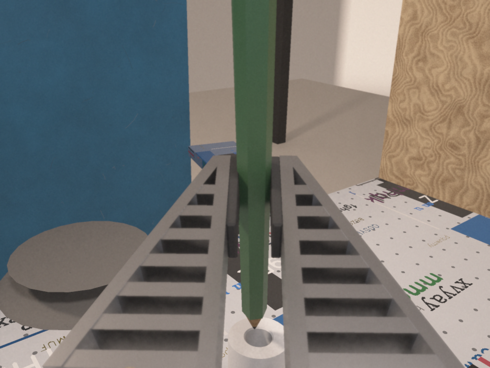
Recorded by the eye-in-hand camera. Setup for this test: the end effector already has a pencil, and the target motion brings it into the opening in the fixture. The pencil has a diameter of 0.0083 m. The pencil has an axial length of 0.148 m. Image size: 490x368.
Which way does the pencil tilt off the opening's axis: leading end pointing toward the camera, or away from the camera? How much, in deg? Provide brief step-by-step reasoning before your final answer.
If it were straight, the pencil would be seen about 51° from end-on
It's seen about 30° from end-on
Its top leans 51 - 30 = 21° toward the camera, so its leading end points away from the camera
=> 21° away
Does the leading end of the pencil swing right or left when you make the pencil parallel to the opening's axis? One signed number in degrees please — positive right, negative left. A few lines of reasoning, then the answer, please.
Leading end at x=254, y=328
50 mm back along its center line: x=254, y=230
If it were straight, that would be at x=258, y=193
The difference has a component of 2.7 px left
At about 3.5 px/mm, that's 2.7 / 3.5 = 0.8 mm
Its top leans asin(0.8 / 50) = 1° that way, so its leading end points right
=> -1
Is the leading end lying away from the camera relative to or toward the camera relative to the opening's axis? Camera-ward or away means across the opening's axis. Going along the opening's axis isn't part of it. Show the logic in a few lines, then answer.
Leading end at x=254, y=328, opening at x=258, y=336
Gap along the axis ≈ 0.3 mm
Pushed straight in, it lands at x=254, y=328
Its miss has a component of 7.6 px away from the camera
Scale that way ≈ 1.98 px/mm
Offset = 7.6 / 1.98 = 3.8 mm
=> away
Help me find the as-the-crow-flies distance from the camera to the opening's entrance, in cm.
16.5 cm
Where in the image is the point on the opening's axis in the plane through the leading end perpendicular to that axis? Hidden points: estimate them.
x=258, y=335
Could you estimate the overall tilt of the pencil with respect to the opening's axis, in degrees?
21
